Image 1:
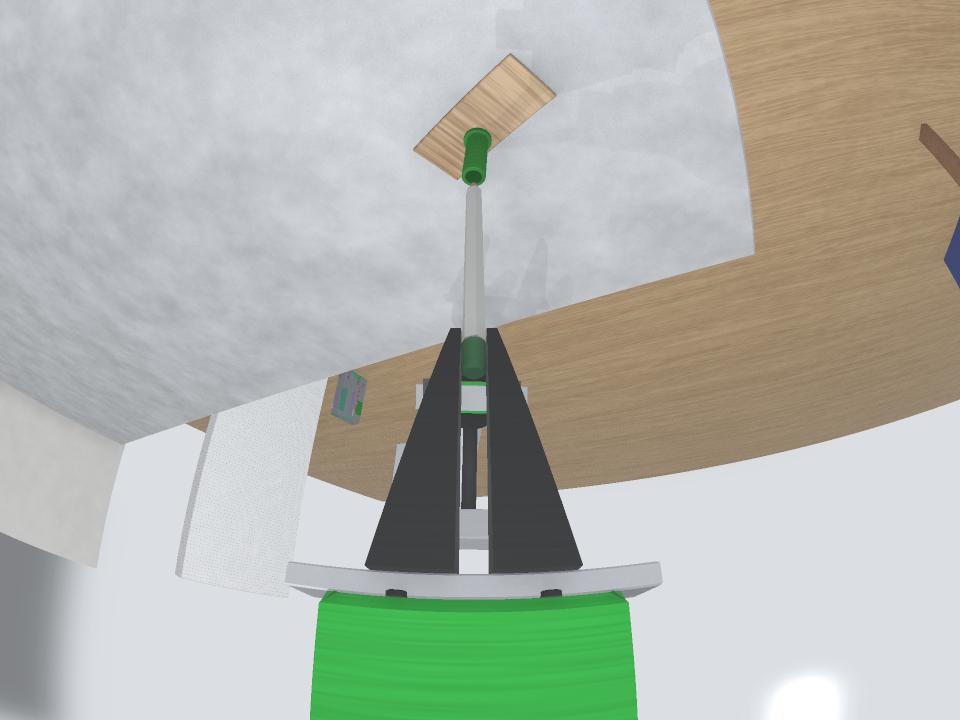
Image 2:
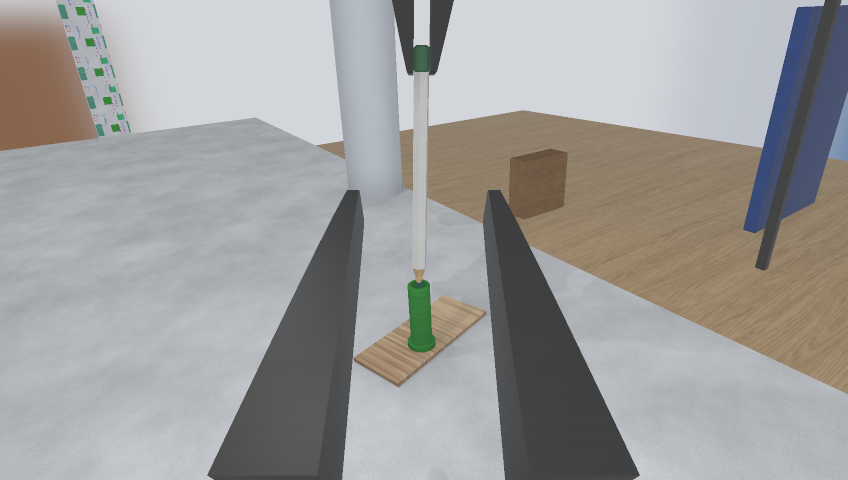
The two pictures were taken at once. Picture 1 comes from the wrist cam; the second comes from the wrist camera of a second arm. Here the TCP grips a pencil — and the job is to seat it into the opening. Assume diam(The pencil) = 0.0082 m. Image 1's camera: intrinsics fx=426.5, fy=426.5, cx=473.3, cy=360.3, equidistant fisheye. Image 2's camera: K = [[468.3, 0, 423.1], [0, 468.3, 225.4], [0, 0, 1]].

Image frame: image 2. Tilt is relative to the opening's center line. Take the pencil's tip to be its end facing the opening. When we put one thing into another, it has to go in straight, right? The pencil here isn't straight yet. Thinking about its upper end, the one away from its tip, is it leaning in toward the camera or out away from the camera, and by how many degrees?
Out away from the camera, 9 degrees.
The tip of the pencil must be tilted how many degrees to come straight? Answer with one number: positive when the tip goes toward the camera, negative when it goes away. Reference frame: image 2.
-9°
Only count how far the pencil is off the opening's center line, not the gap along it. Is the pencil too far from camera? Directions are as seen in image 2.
No
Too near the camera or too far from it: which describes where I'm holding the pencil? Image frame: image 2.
Too near the camera.
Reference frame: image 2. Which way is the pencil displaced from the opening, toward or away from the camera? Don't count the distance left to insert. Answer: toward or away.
toward
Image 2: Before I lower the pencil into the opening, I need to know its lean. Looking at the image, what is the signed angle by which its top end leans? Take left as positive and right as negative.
-4°
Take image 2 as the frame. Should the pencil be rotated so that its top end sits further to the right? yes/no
no
